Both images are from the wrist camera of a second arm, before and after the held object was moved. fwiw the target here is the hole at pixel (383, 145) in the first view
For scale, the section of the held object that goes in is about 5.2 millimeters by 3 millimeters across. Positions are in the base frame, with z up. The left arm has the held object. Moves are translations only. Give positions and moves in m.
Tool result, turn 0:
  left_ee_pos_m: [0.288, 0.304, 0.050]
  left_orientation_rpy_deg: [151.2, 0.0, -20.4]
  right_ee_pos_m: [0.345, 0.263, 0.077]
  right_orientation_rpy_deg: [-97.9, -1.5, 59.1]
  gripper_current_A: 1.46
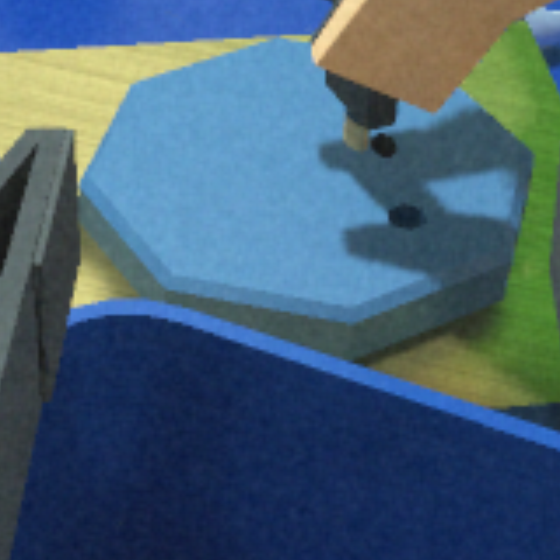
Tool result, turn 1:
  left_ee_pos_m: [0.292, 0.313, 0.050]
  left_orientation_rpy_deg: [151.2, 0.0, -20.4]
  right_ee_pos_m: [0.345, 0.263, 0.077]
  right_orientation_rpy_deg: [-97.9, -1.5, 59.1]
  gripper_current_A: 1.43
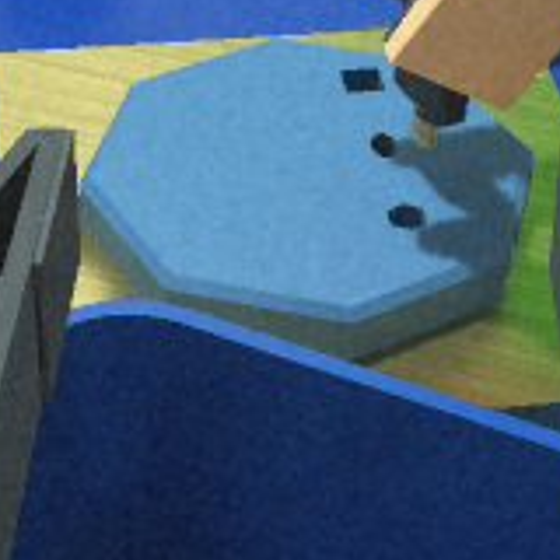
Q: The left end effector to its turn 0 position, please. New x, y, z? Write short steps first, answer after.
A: Now at [0.292, 0.313, 0.050]
Move by [-0.004, -0.009, 0.000]
x: 0.292 - 0.004 = 0.288
y: 0.313 - 0.009 = 0.304
z: 0.050 + 0.000 = 0.050
So: [0.288, 0.304, 0.050]

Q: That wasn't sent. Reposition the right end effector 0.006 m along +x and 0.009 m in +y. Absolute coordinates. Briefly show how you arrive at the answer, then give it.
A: Now at [0.345, 0.263, 0.077]
Move by [0.006, 0.009, 0.000]
x: 0.345 + 0.006 = 0.351
y: 0.263 + 0.009 = 0.272
z: 0.077 + 0.000 = 0.077
So: [0.351, 0.272, 0.077]
